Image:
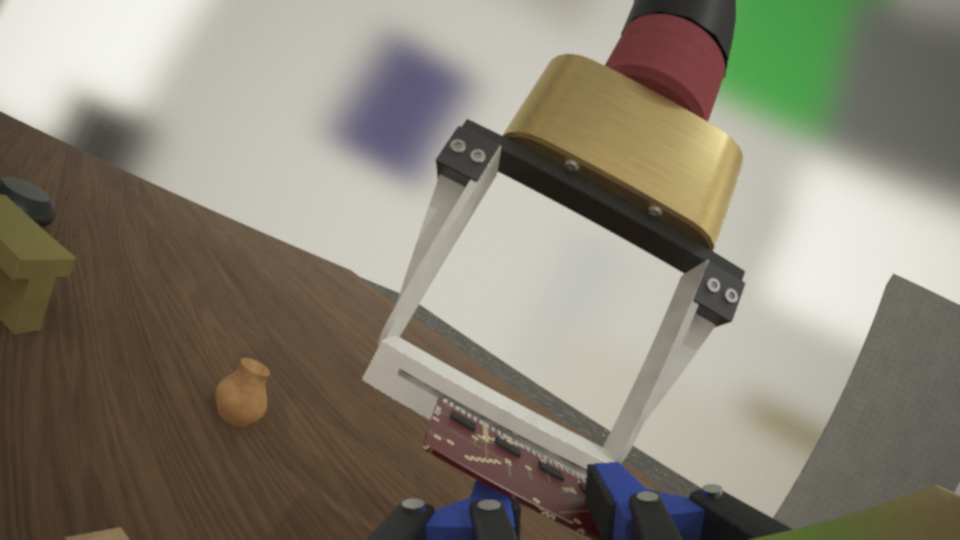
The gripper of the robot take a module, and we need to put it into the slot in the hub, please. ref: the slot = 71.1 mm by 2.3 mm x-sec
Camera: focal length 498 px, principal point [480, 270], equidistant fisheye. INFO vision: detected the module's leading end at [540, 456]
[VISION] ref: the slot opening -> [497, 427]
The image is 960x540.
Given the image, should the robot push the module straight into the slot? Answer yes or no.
No. Tilt the module's rear end 5° left and 2° towards the camera, pivoting on its leading end. Twist it 3° counterclockwise, as seen from its rear end. Shift the module 13 mm left and 7 mm towards the camera. Then slide it straight in.

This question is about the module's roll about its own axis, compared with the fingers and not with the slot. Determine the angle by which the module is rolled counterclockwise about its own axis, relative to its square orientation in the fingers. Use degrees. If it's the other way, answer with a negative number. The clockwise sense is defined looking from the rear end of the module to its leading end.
-32

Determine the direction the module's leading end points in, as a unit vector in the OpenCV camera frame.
[0.00, 0.00, 1.00]

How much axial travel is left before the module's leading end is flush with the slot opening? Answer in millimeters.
8 mm

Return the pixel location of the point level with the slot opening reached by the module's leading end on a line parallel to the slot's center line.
[539, 448]

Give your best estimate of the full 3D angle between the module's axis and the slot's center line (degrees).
5
